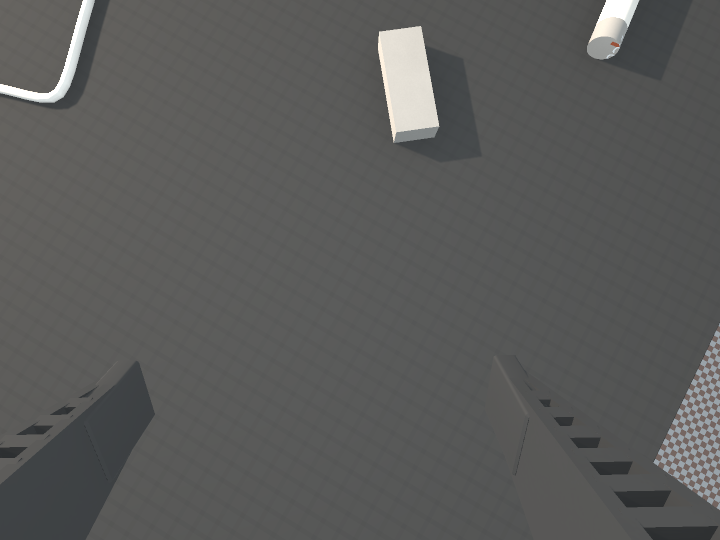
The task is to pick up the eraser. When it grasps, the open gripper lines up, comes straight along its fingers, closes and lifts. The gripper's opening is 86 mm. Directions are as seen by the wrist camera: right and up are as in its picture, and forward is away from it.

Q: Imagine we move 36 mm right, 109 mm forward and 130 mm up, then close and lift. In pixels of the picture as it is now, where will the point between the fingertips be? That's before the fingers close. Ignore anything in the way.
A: [406, 85]

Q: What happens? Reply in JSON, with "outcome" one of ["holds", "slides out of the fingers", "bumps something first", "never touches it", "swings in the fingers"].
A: {"outcome": "holds"}

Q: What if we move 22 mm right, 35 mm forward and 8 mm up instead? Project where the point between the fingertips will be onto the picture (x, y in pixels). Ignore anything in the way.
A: [394, 332]

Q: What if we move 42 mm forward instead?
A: [331, 349]

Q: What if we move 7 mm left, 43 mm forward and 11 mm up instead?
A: [311, 320]

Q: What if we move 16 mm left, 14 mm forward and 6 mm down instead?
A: [270, 389]

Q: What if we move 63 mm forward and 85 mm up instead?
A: [335, 138]

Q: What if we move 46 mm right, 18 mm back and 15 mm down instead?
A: [535, 486]

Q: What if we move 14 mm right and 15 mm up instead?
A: [374, 324]
